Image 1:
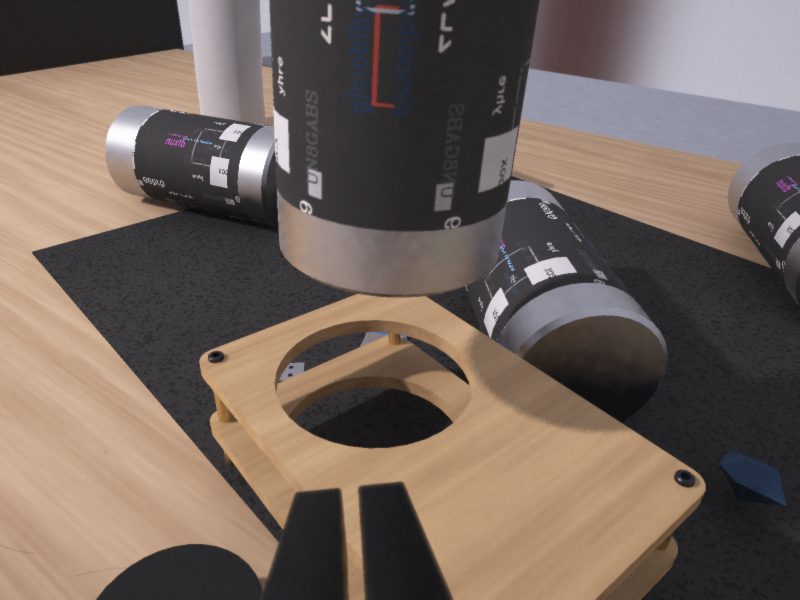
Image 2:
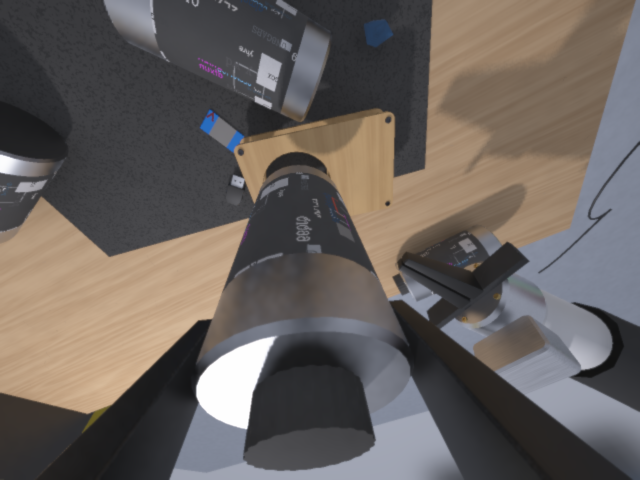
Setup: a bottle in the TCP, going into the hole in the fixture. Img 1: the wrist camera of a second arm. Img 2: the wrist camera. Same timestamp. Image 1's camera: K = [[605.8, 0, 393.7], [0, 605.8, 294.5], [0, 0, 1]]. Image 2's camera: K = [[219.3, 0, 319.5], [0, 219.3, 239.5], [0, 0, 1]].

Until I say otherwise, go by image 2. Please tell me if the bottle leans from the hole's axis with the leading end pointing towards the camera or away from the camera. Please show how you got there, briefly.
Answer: Leading end at (299, 206)
50 mm back along its center line: (301, 244)
If it were straight, that would be at (303, 247)
The difference has a component of 3.0 px towards the camera
At about 1.42 px/mm, that's 3.0 / 1.42 = 2.1 mm
Its tail end leans asin(2.1 / 50) = 2° that way, so its leading end points away from the camera
Final answer: away
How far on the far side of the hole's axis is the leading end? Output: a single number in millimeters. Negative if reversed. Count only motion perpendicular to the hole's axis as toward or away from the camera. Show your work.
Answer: Image 2: leading end at (299, 206), hole at (297, 187)
Image 1: leading end at (389, 246), hole at (374, 375)
Let g be the gap along the axis, d the offset away from image 2's camera, and s the offset to the right in image 2
s ≈ 0.4 mm
In image 2 it looks 13.8 mm out along the axis: 0.38 g + 0.92 d = 13.8
In image 1 it looks 36.3 mm out along the axis: 0.77 g - 0.3 d - 0.56 s = 36.3
Solving: g = 45.9 mm, d = -4.0 mm
Final answer: -4.0
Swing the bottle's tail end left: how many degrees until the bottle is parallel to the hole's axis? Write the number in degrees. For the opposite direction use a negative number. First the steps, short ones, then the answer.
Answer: Leading end at (299, 206)
50 mm back along its center line: (301, 244)
If it were straight, that would be at (303, 247)
The difference has a component of 1.2 px left
At about 1.8 px/mm, that's 1.2 / 1.8 = 0.7 mm
Its tail end leans asin(0.7 / 50) = 1° that way, so its leading end points right
Final answer: -1
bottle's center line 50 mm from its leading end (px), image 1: (400, 60)
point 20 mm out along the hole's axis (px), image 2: (298, 196)
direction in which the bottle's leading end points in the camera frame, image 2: [-0.10, -0.55, 0.83]
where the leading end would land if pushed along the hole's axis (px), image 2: (298, 183)
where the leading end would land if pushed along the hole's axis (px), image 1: (385, 372)
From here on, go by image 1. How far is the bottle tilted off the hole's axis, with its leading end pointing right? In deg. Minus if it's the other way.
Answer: -2
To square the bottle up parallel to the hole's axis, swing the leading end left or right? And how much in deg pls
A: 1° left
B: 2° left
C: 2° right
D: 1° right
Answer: C
